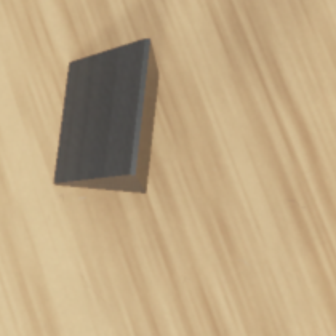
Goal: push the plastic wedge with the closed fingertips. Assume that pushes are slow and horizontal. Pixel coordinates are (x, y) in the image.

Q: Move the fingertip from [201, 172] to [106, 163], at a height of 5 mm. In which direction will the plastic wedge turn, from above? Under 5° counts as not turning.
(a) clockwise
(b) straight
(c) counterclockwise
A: a
